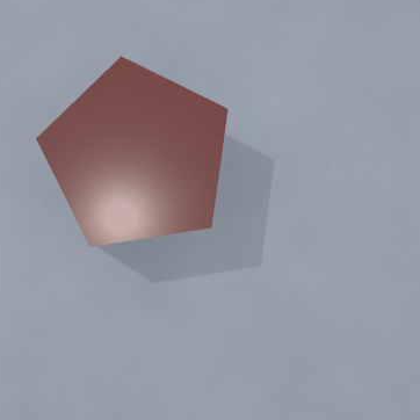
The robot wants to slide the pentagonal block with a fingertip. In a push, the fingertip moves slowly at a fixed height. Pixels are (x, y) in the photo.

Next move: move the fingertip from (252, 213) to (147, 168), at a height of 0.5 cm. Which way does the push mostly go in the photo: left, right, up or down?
left

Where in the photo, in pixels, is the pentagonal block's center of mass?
(135, 160)

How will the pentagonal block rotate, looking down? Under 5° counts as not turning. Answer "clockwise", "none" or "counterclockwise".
none
